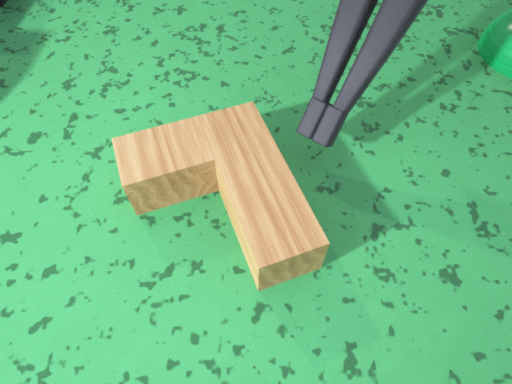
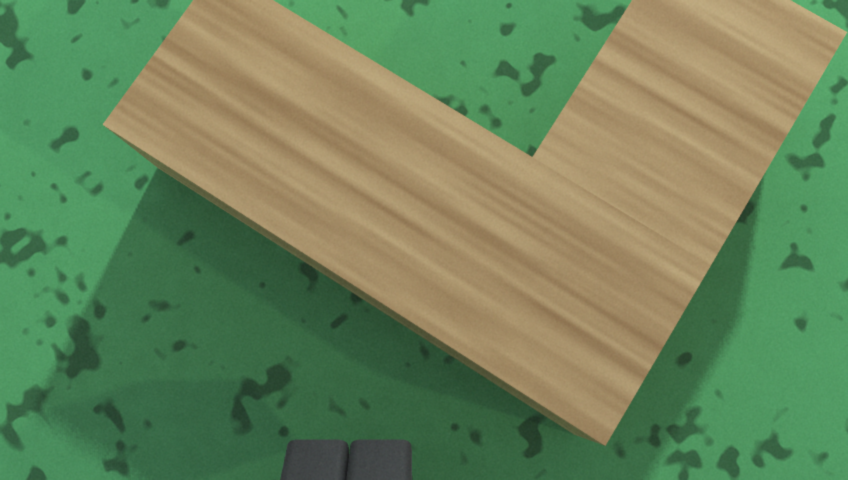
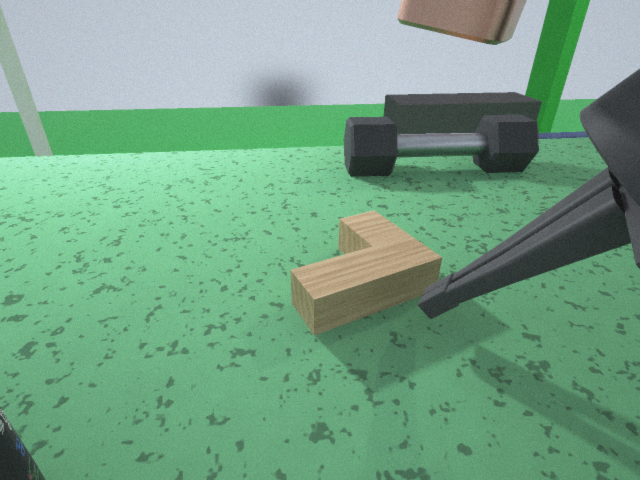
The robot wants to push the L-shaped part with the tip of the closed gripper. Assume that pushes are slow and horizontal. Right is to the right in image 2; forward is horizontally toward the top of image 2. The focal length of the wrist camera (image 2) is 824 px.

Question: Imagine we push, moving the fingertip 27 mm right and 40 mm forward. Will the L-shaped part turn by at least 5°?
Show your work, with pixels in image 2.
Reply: The push goes from (351, 464) to (528, 195).
In image 2, it goes mostly up.
The center of mass is at (491, 181). Projected to the push's height, it's at (493, 174).
The push's line passes right of the center of mass.
Pushing up, right of the center of mass, turns it counterclockwise.
Answer: Yes

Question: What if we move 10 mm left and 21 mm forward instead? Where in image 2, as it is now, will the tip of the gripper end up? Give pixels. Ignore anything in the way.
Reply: (284, 321)
